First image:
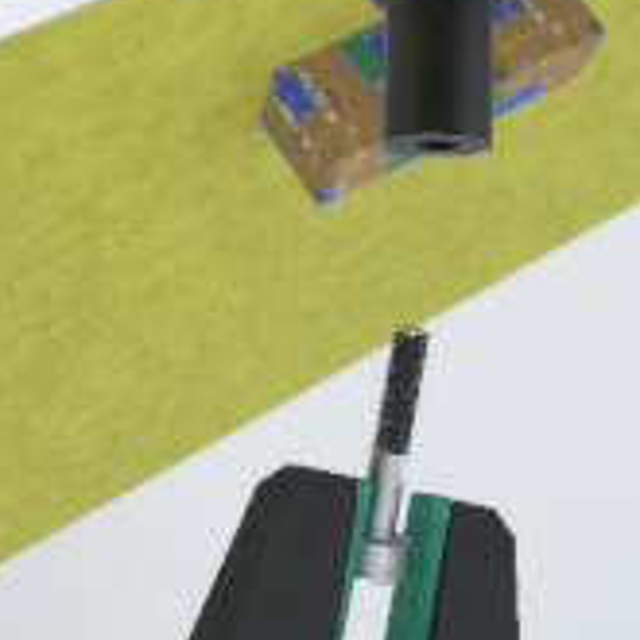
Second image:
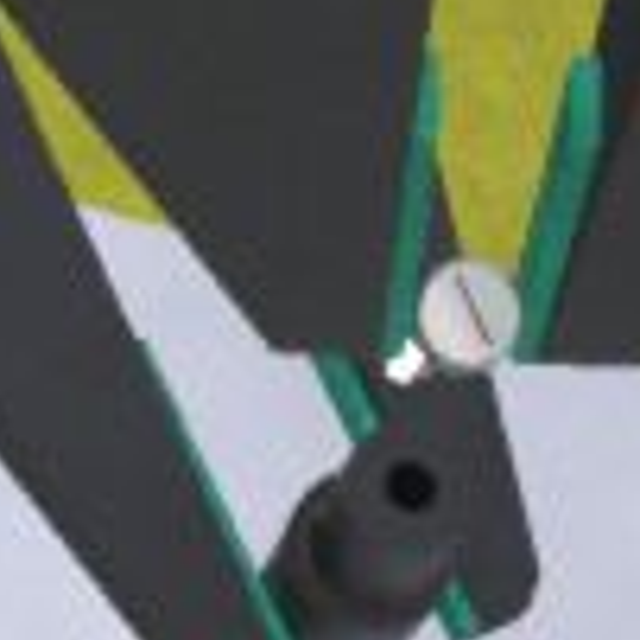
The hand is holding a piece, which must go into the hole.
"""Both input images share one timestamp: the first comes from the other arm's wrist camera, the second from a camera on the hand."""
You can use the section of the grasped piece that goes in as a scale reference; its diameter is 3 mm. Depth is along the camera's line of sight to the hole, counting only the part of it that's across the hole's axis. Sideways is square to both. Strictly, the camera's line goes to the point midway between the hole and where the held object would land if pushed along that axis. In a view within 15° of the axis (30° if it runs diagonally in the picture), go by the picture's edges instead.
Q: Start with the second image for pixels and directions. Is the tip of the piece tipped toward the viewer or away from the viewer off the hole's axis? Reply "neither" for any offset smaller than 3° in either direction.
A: Away

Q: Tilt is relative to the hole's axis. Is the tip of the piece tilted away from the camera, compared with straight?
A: Yes

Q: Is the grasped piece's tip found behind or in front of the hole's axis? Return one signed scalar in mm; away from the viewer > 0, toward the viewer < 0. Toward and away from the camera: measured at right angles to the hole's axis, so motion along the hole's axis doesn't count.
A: 0.5

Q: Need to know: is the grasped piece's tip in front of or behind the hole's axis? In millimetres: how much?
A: Behind, 0.5 mm
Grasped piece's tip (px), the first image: (412, 329)
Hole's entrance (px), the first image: (437, 145)
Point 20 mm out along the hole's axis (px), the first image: (433, 399)
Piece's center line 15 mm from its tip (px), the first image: (376, 525)
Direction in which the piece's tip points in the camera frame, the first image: [0.18, -0.98, 0.02]
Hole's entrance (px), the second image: (411, 486)
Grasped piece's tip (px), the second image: (408, 356)
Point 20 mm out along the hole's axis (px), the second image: (486, 369)
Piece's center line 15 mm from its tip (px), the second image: (457, 322)
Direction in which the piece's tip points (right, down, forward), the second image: [-0.13, 0.03, 0.99]
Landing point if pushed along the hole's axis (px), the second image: (358, 445)
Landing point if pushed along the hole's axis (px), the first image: (415, 134)
